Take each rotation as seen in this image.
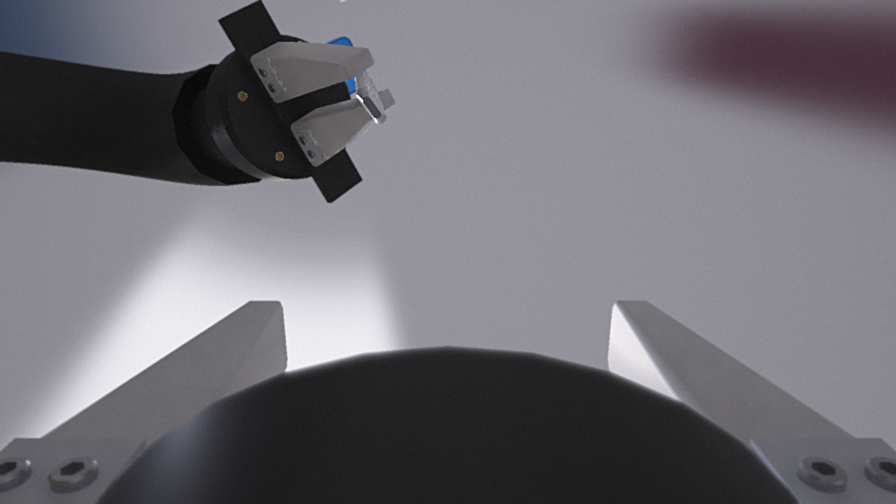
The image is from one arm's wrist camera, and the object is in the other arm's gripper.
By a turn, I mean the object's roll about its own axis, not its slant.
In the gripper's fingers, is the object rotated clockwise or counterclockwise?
Counterclockwise
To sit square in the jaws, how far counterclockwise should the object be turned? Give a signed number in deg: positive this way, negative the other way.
-9
